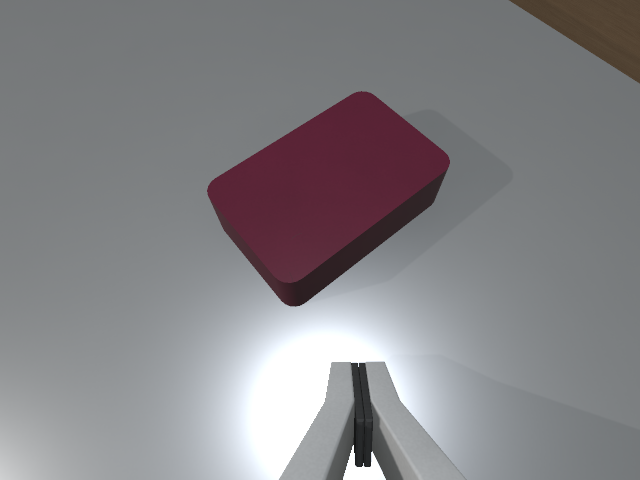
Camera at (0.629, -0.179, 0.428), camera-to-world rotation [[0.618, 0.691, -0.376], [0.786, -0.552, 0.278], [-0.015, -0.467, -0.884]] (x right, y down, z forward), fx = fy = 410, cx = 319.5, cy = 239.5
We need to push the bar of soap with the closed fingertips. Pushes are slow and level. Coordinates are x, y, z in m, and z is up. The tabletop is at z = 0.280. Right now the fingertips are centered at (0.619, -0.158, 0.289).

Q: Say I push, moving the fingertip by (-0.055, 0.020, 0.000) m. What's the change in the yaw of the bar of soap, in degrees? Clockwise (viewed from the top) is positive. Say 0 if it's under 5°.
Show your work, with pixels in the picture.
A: The push goes from (357, 383) to (304, 231).
In the picture, it goes mostly up.
The center of mass is at (330, 192).
The push's line passes left of the center of mass.
Pushing up, left of the center of mass, turns it clockwise.
Answer: 27

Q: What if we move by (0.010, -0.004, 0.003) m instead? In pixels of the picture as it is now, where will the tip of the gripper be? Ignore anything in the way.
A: (369, 417)

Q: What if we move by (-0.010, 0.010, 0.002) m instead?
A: (360, 338)

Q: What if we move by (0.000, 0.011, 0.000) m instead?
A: (383, 361)

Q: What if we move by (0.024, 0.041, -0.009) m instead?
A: (490, 368)
